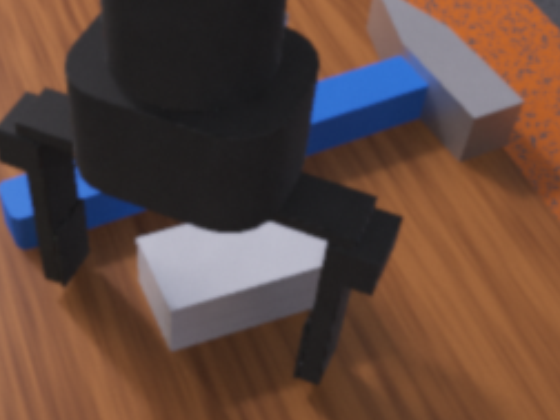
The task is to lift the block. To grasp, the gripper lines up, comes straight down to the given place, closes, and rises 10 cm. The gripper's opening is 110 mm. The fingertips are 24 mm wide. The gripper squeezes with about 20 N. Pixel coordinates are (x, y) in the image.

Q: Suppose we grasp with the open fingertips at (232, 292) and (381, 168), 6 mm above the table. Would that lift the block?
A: No.
